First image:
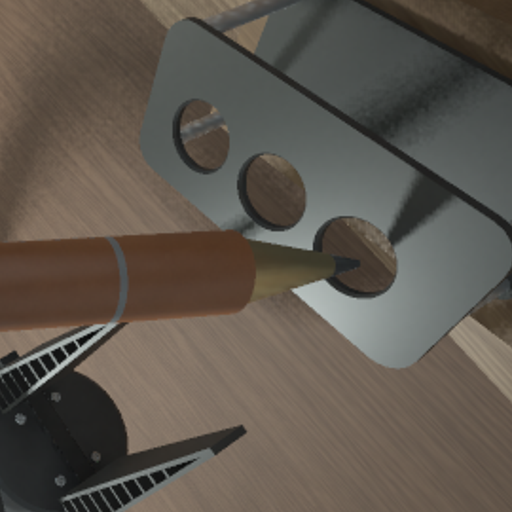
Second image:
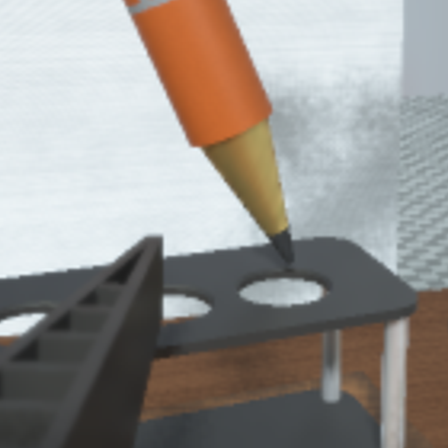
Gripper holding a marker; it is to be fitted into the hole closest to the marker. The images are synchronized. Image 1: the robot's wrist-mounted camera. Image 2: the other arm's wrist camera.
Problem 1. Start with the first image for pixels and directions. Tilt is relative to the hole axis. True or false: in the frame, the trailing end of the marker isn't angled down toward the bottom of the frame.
True
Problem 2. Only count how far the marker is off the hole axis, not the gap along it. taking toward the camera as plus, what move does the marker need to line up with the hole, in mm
-3.9 mm
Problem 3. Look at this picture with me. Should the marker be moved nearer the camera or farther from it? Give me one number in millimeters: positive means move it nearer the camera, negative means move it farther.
-3.9 mm
